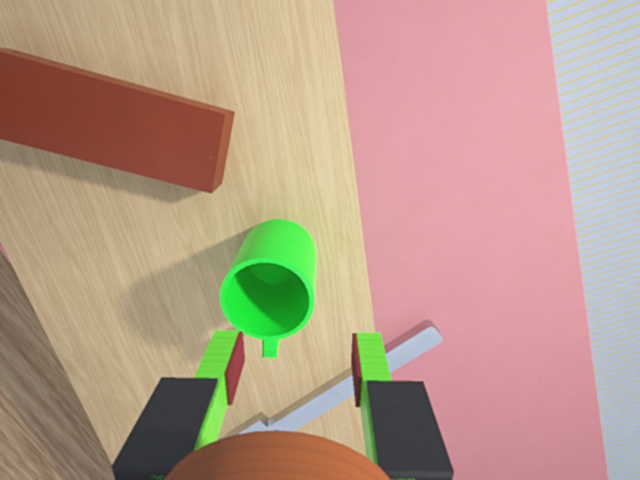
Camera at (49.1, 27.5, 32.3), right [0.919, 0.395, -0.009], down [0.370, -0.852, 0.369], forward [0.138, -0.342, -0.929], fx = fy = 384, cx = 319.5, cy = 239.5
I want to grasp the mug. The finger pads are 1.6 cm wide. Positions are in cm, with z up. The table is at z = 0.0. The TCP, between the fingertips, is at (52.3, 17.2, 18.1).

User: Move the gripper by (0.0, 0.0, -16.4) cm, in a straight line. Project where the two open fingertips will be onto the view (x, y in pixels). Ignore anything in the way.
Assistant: (281, 224) and (338, 225)

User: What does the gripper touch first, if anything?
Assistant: The mug

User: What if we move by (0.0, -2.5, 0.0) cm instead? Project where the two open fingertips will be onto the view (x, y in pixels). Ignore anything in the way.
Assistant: (226, 386) and (328, 387)

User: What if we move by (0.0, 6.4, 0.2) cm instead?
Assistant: (297, 223) and (421, 225)

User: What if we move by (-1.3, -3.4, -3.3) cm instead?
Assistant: (213, 346) and (299, 347)

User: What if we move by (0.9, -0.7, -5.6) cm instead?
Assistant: (273, 301) and (354, 302)

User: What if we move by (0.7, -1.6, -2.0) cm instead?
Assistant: (253, 348) and (347, 350)

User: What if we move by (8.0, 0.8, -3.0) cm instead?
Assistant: (400, 348) and (488, 349)

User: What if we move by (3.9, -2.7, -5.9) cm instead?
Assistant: (307, 339) and (383, 340)

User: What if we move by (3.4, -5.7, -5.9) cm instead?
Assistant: (282, 372) and (356, 373)
